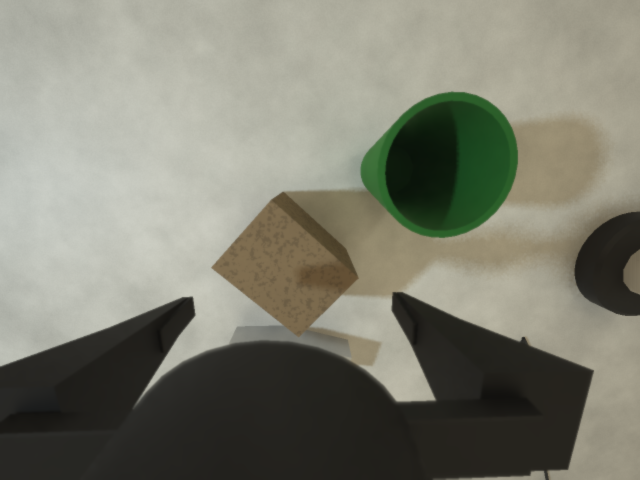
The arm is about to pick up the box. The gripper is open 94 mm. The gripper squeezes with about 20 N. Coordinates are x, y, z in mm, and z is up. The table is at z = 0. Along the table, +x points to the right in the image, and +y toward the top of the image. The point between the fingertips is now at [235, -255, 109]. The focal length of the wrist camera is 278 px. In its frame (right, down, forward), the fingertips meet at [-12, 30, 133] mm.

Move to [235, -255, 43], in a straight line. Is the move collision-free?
No.

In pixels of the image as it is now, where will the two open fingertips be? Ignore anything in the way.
[233, 261] and [366, 259]

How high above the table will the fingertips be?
43 mm

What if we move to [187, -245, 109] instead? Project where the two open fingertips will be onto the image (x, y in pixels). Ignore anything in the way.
[87, 289] and [291, 284]

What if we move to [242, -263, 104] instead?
[215, 316] and [402, 311]

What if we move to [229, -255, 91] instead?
[197, 290] and [372, 286]

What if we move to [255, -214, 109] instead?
[231, 220] and [442, 216]
